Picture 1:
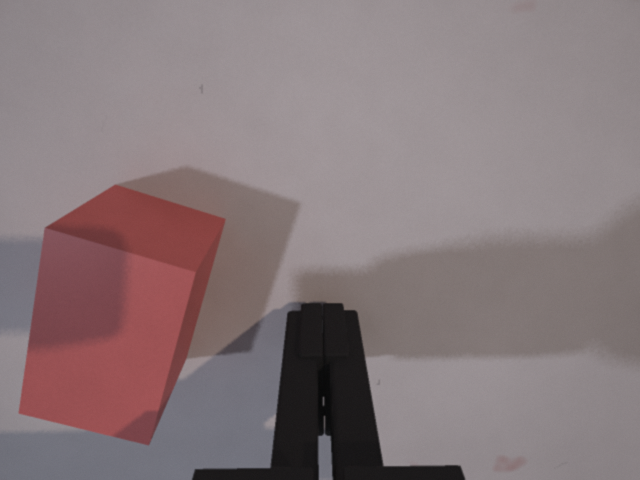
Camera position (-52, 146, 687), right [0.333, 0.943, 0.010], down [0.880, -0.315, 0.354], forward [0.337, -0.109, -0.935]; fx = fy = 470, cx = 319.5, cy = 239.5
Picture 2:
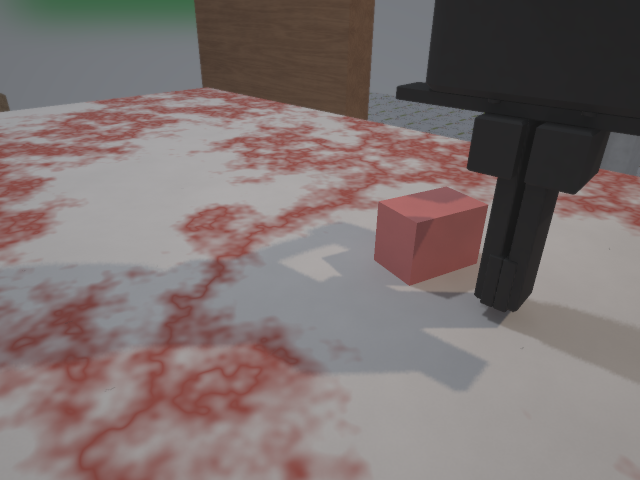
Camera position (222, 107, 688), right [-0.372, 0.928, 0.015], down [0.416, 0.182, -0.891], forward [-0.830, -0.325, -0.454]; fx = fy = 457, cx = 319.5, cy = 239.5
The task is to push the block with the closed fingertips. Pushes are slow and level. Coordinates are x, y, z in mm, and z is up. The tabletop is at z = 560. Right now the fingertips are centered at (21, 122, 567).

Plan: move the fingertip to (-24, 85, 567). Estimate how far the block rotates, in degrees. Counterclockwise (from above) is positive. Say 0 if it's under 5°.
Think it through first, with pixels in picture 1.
The push goes from (322, 339) to (140, 246).
In picture 1, it goes mostly left.
The center of mass is at (131, 307). Projected to the push's height, it's at (145, 289).
The push's line passes above the center of mass.
Pushing left, above the center of mass, turns it counterclockwise.
Answer: 25
